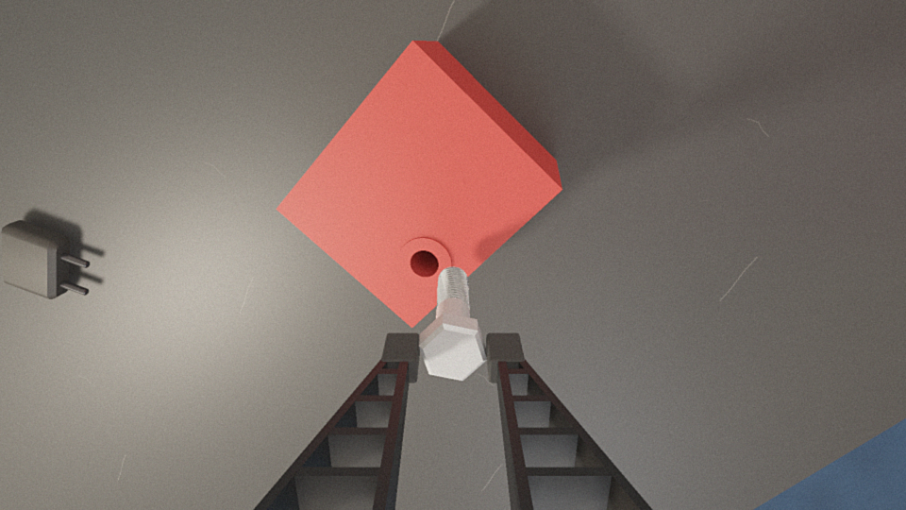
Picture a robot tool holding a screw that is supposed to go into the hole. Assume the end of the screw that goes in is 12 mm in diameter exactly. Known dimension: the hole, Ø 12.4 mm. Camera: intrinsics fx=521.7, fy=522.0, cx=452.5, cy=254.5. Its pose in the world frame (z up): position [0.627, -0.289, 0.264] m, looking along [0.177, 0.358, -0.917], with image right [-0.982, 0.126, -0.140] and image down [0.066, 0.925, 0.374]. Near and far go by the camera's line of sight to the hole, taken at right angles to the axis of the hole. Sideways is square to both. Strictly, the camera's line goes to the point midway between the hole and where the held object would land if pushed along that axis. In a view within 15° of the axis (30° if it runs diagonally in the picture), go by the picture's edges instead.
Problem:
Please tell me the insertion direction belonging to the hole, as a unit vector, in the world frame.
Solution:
[0.00, 0.00, -1.00]

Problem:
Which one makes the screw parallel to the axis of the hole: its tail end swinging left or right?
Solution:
left

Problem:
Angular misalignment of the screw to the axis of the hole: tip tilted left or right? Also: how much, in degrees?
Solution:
left, 8°

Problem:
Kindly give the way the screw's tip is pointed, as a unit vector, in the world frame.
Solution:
[0.14, -0.03, -0.99]

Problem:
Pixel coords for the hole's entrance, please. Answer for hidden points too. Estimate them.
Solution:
(424, 263)

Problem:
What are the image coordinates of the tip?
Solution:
(453, 279)

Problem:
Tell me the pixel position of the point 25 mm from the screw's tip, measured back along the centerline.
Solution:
(453, 310)

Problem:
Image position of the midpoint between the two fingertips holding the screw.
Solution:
(453, 343)

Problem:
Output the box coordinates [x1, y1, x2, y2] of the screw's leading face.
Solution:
[438, 266, 467, 292]

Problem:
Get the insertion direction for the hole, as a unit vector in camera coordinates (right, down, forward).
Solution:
[0.14, -0.37, 0.92]

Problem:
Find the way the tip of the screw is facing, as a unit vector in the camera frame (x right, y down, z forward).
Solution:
[0.00, -0.39, 0.92]

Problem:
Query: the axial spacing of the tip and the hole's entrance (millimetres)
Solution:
11.5 mm

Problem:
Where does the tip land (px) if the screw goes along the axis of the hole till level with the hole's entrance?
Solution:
(456, 267)

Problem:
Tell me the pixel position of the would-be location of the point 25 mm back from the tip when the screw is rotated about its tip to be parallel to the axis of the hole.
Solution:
(443, 308)
